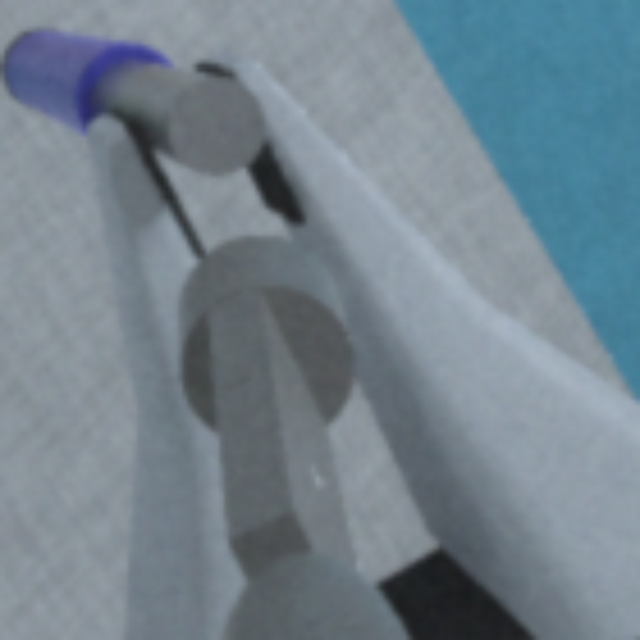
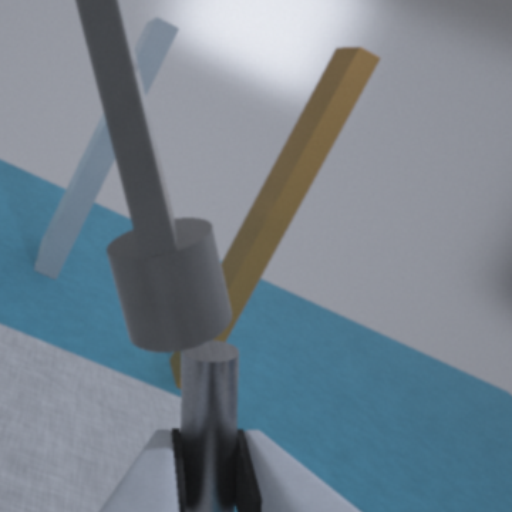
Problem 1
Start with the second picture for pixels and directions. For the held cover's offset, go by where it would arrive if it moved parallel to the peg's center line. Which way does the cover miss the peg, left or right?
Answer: left
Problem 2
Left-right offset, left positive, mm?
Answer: 4 mm
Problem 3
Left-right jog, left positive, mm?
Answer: -4 mm
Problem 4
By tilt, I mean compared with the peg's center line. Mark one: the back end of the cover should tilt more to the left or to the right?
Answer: right
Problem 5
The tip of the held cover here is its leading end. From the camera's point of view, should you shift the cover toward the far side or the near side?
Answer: The far side
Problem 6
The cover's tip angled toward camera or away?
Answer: away
